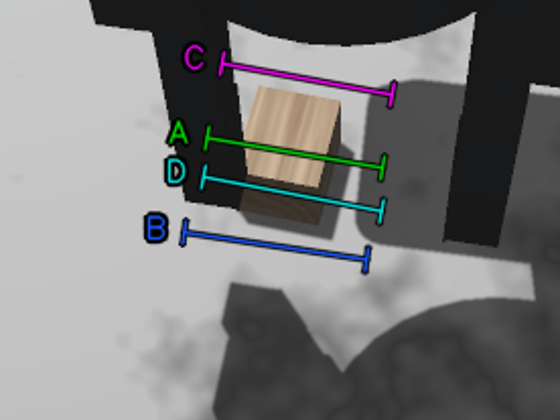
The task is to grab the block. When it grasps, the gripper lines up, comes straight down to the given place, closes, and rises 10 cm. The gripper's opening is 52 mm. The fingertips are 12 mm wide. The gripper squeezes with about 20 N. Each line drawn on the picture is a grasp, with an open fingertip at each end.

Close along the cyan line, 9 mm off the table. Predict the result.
It's held firmly, and lifts cleanly.
